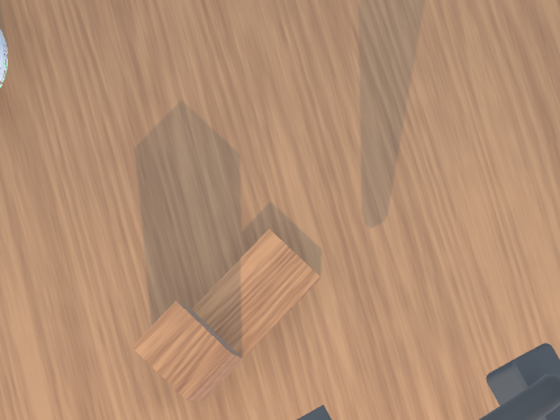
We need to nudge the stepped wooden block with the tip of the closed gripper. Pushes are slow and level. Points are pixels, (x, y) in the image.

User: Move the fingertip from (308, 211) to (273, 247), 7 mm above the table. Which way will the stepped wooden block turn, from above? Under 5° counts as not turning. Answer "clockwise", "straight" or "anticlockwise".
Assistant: straight
